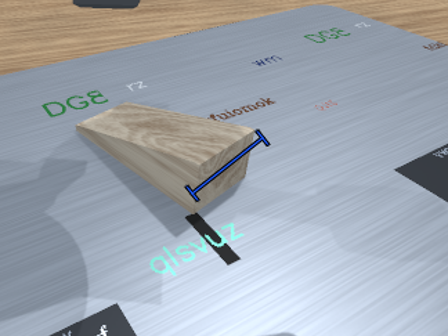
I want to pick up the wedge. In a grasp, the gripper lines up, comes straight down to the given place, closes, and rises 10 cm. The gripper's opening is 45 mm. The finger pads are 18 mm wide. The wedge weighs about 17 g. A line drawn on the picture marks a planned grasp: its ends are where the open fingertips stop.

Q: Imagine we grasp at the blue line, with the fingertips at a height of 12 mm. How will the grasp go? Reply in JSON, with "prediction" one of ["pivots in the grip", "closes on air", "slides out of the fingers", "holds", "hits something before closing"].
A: {"prediction": "holds"}
